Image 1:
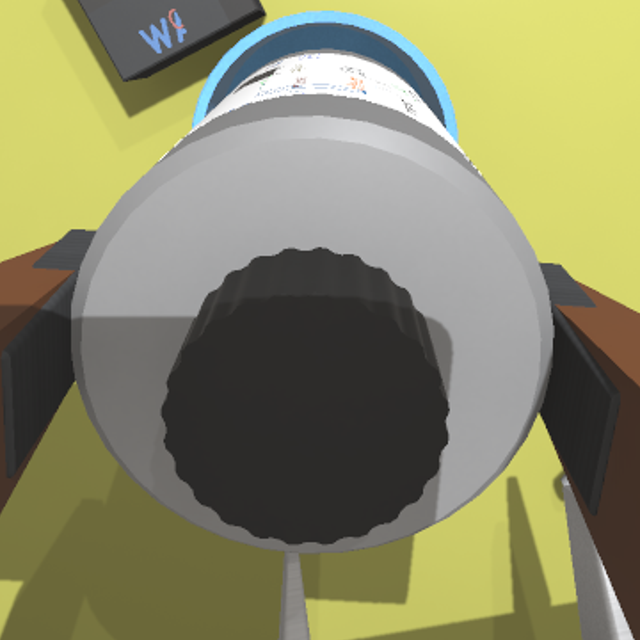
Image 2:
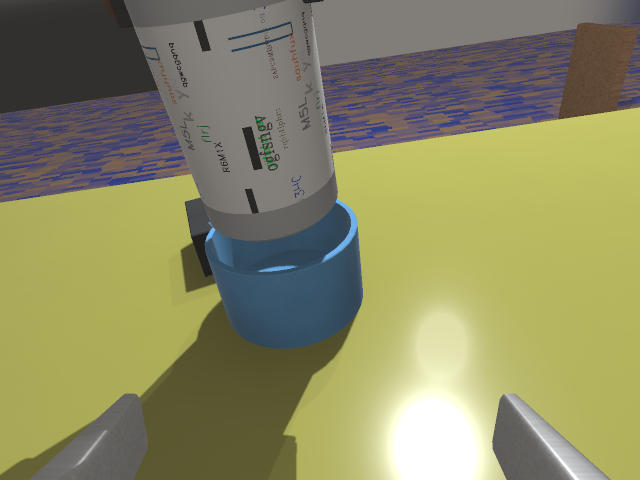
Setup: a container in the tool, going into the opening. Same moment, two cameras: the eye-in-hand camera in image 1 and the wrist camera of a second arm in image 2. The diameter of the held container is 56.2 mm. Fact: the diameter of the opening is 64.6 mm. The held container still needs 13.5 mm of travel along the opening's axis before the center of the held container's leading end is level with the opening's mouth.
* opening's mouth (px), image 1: (324, 148)
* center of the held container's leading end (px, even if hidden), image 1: (324, 165)
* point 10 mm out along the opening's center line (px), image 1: (324, 154)
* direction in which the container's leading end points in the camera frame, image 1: [0.02, -0.26, 0.96]
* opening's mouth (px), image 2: (280, 227)
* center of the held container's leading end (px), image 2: (274, 204)
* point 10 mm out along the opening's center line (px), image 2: (277, 208)
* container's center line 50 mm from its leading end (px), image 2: (243, 87)
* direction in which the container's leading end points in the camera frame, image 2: [0.15, 0.79, 0.60]
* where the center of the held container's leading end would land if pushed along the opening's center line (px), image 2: (279, 230)
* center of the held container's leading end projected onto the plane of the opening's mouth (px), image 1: (324, 156)
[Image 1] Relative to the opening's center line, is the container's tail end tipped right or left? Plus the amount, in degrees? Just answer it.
left, 1 degree
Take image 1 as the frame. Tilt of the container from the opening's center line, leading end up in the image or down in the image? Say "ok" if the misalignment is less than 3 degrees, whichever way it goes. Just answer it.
up
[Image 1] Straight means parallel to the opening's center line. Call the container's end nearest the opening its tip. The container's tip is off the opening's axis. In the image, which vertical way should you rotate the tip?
Down
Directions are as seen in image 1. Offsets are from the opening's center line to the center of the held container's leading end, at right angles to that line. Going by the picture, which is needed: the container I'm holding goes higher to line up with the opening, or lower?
higher
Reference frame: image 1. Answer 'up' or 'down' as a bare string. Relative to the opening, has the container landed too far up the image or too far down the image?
down
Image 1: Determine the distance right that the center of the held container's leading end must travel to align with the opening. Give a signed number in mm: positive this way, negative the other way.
0.0
